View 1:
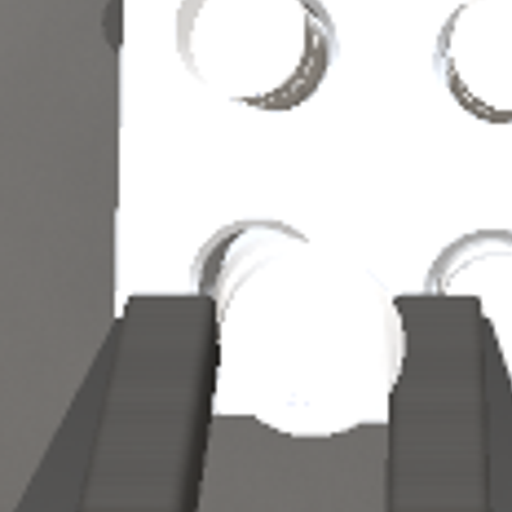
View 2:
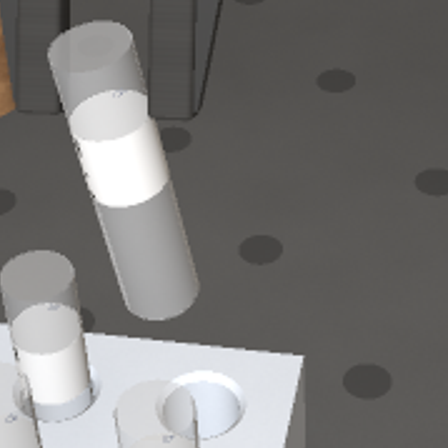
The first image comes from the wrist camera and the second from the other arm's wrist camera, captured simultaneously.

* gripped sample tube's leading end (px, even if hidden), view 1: [278, 299]
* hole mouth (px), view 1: [258, 289]
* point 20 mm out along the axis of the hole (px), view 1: [239, 302]
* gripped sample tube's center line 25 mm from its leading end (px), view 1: [292, 318]
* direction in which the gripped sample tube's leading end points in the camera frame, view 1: [-0.13, -0.10, 0.99]
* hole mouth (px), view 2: [200, 404]
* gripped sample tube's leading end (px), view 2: [162, 296]
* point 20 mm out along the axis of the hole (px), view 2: [193, 326]
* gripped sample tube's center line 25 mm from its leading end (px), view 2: [129, 183]
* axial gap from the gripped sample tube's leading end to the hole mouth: 27 mm
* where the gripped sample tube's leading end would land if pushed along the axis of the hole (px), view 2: [174, 406]
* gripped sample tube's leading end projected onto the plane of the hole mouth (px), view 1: [299, 281]
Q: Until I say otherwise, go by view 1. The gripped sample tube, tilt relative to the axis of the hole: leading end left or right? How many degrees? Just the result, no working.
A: 8° left
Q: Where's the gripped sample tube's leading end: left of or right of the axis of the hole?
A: right
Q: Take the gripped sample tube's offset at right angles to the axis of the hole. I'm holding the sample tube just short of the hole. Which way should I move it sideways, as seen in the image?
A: Left.
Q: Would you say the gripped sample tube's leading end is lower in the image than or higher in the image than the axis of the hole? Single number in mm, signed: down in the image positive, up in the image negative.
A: -1
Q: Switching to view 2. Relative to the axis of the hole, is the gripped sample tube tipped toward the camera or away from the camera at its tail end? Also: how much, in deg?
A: 1° away
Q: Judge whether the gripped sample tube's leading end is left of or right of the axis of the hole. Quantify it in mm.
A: 5 mm left
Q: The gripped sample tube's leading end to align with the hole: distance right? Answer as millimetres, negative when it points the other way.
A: 5
